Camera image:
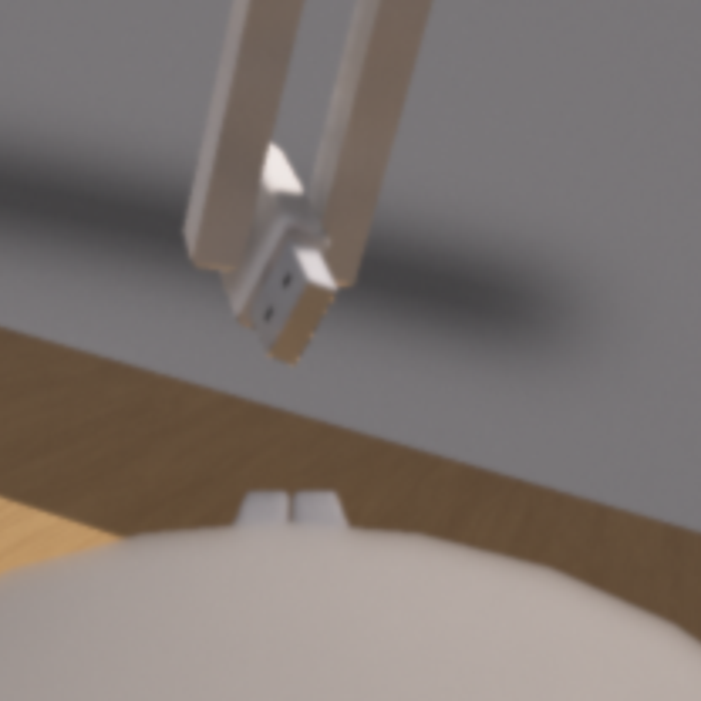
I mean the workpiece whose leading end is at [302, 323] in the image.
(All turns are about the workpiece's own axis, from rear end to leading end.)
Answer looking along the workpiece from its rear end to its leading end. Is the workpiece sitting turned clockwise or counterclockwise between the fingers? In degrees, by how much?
counterclockwise, 14°

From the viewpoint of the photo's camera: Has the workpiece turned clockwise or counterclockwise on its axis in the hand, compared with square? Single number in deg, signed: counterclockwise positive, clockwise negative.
-14

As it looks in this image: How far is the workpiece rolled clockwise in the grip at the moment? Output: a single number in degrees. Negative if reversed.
+14

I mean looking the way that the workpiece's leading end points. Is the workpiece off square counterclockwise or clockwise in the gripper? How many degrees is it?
counterclockwise, 14°
